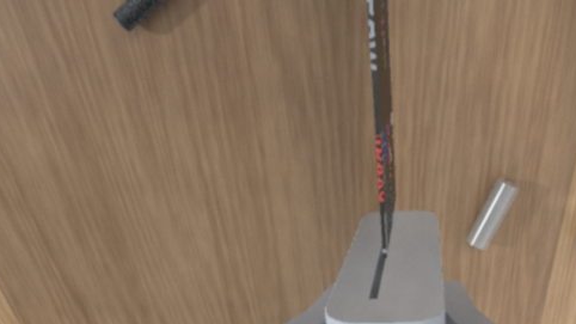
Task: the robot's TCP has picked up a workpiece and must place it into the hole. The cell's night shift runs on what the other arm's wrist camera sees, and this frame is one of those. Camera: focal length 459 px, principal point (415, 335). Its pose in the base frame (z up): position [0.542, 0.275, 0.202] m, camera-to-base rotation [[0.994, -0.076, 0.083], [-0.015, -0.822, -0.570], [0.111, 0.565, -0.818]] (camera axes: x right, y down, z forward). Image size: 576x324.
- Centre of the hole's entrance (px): (383, 251)
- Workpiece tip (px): (390, 222)
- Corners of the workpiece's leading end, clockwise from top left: (393, 198), (395, 198), (387, 256), (383, 256)
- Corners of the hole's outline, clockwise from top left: (387, 221), (393, 220), (377, 297), (369, 297)
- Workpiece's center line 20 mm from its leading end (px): (386, 141)
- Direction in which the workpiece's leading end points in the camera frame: [0.02, 0.86, 0.50]
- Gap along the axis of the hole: 4.7 mm
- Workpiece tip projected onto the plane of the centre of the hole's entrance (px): (391, 239)
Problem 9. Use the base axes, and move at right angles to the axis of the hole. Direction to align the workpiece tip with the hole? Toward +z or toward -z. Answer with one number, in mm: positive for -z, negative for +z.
-9.5
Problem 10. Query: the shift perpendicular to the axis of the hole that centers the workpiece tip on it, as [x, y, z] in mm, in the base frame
[-2.7, 0.7, 9.5]
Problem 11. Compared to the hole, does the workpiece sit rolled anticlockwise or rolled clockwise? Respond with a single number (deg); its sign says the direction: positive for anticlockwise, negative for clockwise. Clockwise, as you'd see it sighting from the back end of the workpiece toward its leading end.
+1
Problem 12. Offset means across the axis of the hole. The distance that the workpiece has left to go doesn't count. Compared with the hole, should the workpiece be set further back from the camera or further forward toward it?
Further forward
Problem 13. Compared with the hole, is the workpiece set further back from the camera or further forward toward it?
Further back
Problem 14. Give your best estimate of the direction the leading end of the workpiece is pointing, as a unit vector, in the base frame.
[0.00, -1.00, 0.08]
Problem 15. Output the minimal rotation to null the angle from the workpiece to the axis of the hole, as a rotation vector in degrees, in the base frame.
[0, 0, 0]
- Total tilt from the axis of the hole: 0°
